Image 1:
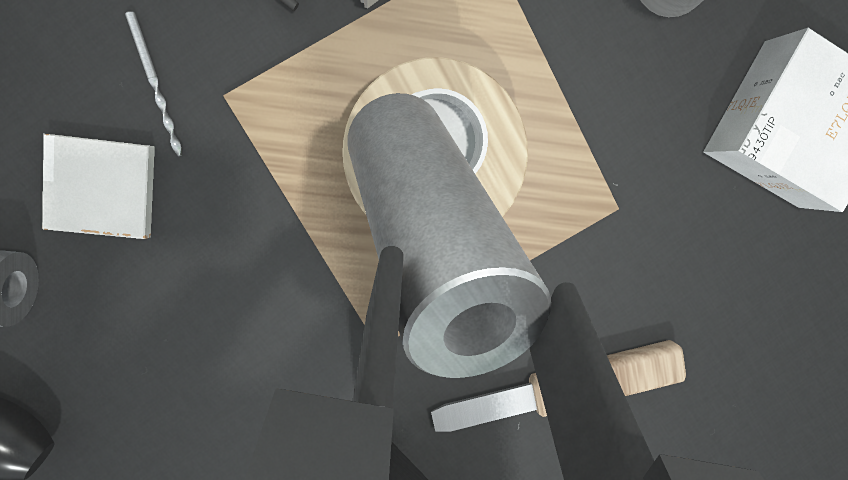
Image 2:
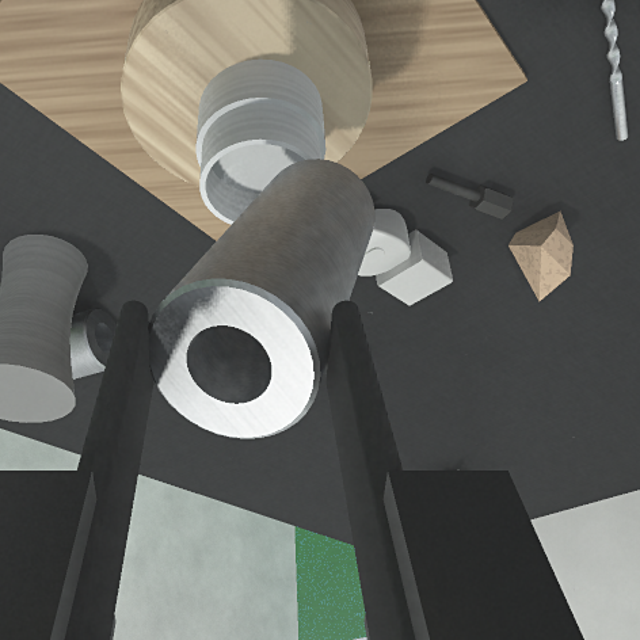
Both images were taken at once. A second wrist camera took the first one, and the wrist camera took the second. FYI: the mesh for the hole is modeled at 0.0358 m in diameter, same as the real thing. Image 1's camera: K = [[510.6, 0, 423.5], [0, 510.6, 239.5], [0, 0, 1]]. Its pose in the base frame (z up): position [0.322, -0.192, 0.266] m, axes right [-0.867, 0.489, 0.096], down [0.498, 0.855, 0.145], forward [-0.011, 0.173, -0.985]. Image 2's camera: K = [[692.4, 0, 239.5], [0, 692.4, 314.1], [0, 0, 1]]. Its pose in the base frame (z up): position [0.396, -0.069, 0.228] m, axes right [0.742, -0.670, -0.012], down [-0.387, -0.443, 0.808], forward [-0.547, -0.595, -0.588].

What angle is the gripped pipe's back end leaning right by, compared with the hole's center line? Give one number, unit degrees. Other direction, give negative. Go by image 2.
-13

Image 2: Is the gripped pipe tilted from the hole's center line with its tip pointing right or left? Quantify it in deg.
13° right

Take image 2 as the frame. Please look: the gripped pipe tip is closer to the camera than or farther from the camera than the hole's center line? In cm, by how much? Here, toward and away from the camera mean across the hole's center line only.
0.29 cm closer

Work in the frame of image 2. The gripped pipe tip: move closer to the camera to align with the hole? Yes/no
no

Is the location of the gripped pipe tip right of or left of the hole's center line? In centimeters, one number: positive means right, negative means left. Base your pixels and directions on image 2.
1.70

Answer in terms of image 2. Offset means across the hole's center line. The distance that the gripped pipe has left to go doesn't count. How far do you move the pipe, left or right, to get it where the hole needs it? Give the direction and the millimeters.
17.0 mm left

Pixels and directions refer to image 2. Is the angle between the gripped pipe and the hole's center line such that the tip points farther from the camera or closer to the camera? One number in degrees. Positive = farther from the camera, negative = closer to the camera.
28

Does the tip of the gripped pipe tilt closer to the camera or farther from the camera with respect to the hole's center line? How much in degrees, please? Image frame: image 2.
28° farther
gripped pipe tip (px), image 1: [395, 139]
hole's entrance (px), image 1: [438, 140]
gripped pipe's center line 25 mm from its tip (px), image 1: [411, 175]
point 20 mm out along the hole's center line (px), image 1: [445, 137]
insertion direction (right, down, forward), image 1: [-0.10, -0.14, 0.98]
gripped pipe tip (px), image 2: [317, 215]
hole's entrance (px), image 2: [261, 188]
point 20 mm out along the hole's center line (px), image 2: [261, 234]
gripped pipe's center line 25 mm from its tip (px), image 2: [300, 244]
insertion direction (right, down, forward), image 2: [0.01, -0.81, 0.59]
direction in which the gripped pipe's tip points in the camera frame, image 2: [0.28, -0.43, 0.86]
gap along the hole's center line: 1.64 cm
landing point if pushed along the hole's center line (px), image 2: [314, 178]
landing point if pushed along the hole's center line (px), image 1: [394, 141]

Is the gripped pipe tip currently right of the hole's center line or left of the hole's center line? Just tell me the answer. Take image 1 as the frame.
left

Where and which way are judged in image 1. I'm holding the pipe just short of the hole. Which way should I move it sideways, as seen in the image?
Right.

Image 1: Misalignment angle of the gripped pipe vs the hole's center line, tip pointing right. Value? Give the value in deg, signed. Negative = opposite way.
-9

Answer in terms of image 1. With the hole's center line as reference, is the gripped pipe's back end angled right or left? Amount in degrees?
9° right
